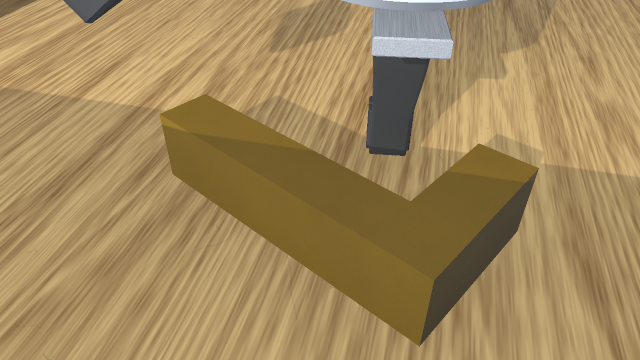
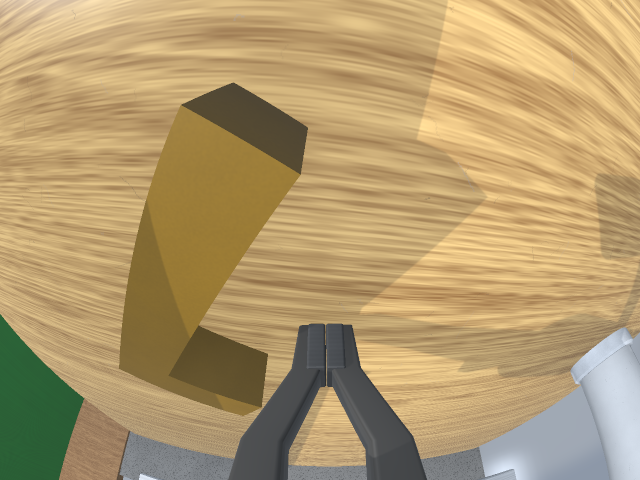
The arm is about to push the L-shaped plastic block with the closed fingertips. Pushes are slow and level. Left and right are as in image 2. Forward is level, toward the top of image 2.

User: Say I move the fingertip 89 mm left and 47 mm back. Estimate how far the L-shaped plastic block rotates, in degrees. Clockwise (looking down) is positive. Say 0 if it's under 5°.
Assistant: 40

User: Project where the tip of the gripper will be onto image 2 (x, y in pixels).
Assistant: (177, 368)

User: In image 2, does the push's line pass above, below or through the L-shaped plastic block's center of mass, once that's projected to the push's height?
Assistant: Below it
